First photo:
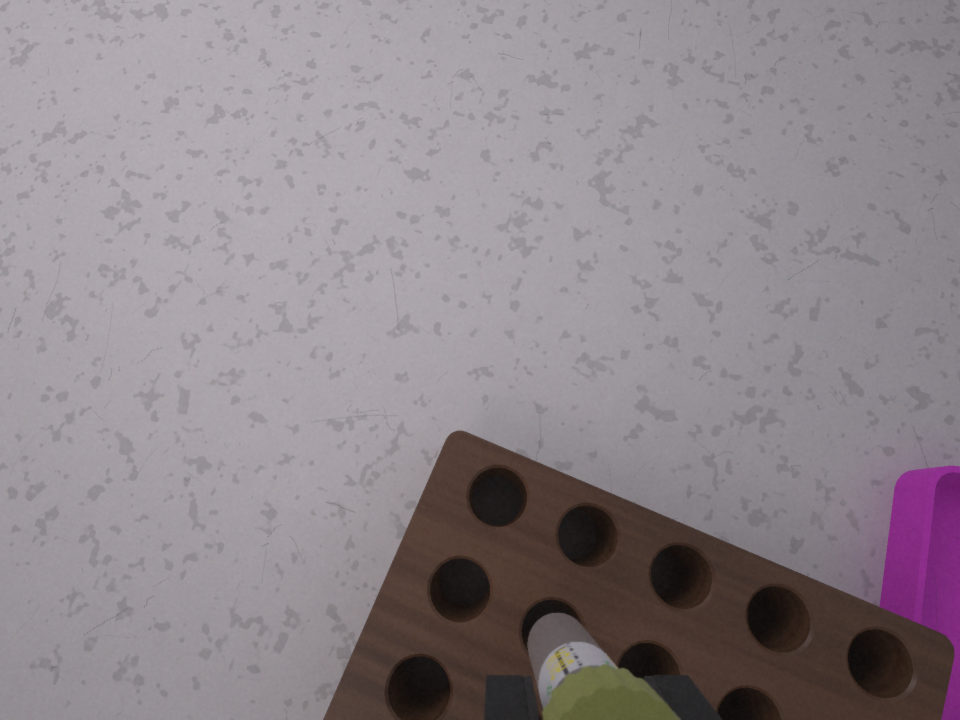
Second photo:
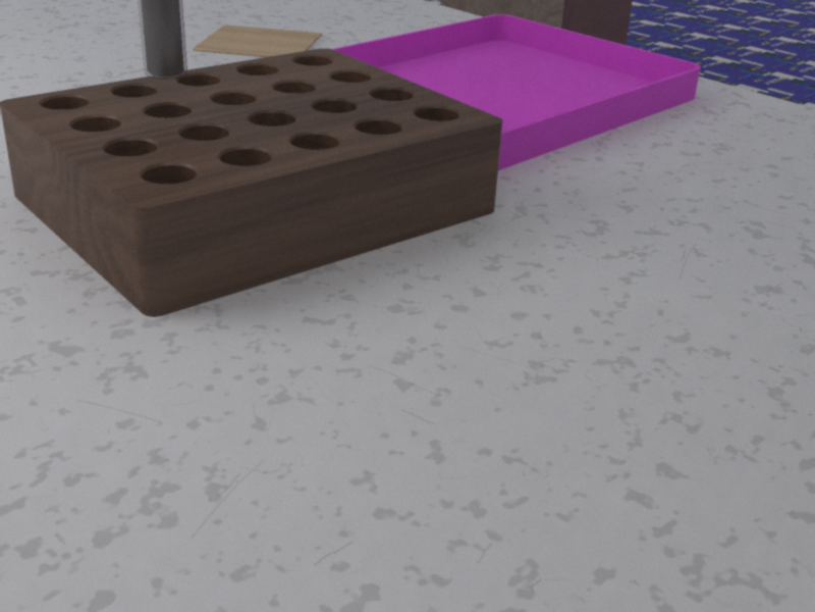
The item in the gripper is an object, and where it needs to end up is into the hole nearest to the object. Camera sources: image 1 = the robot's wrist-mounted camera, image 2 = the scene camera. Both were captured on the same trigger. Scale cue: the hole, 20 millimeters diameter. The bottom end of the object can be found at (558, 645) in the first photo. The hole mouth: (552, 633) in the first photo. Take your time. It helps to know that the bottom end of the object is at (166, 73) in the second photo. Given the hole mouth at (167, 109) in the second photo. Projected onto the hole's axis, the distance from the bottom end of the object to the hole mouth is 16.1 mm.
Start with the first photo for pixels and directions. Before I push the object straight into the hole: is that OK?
Yes. It's lined up and straight, so push it straight in.
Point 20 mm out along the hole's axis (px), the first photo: (559, 645)
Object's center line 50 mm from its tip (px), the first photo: (582, 691)
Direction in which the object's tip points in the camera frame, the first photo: [0.03, 0.26, 0.97]
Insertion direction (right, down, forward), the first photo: [0.03, 0.26, 0.97]
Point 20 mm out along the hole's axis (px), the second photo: (164, 64)
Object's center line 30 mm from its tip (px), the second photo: (160, 2)
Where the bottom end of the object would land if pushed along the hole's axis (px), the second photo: (168, 110)
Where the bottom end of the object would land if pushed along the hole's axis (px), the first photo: (552, 634)
